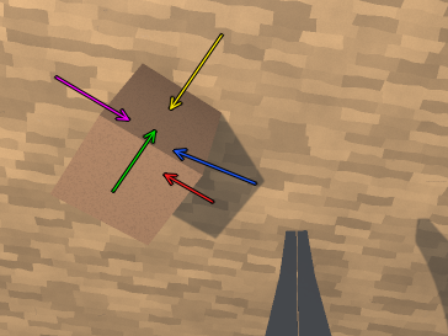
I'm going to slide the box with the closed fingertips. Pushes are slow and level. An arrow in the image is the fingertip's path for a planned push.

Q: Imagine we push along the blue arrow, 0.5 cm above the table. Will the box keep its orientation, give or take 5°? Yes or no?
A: No
